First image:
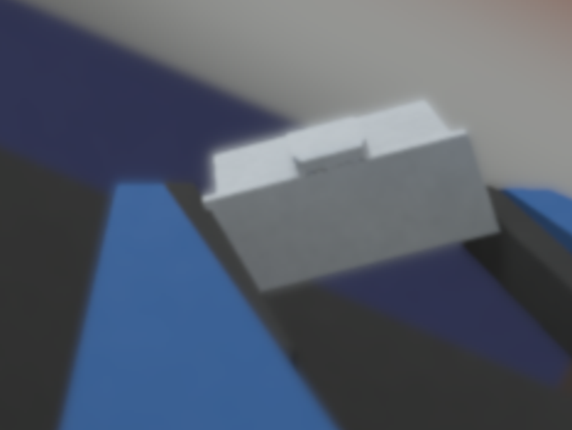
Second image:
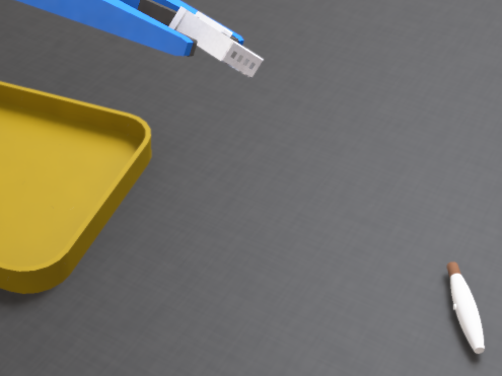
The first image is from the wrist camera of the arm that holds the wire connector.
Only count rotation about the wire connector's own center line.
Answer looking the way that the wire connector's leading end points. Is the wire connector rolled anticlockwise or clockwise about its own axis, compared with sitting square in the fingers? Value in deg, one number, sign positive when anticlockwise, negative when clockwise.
17
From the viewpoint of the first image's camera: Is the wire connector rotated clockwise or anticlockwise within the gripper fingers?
anticlockwise
